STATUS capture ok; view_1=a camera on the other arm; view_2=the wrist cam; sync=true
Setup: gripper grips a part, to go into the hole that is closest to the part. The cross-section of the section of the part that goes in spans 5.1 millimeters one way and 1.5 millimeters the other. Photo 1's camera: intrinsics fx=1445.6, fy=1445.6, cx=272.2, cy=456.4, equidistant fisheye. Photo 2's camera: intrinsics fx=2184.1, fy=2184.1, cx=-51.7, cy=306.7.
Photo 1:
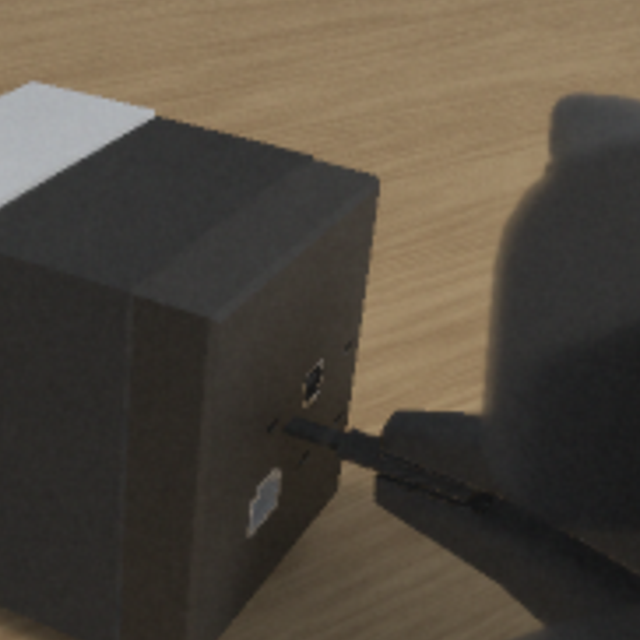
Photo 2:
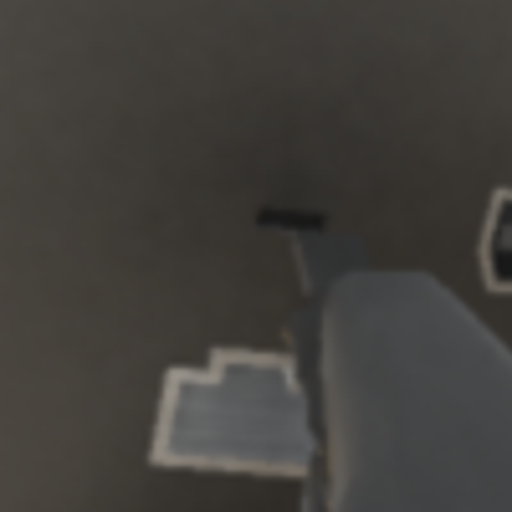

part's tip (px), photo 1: (288, 424)
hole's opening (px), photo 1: (272, 426)
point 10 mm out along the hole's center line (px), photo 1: (317, 441)
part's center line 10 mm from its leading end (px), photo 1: (333, 439)
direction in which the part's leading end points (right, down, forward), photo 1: [-0.90, -0.31, 0.31]
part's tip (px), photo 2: (327, 240)
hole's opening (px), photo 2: (291, 221)
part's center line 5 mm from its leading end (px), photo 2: (336, 274)
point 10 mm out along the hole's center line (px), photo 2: (309, 289)
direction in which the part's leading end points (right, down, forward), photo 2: [0.00, -0.54, 0.84]
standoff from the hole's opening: 2 mm
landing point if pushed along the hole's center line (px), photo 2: (322, 224)
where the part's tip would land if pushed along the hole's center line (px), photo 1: (278, 420)
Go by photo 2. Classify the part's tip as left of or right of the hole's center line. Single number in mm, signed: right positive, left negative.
2
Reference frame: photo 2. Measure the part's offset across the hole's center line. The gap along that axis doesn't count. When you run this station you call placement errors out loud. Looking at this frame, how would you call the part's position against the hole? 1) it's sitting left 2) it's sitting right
2
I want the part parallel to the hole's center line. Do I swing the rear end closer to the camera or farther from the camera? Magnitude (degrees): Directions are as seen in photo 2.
0°
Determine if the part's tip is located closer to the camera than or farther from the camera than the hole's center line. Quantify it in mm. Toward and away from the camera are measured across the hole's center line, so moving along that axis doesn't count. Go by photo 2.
1 mm farther
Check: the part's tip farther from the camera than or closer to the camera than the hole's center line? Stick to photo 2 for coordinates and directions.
farther
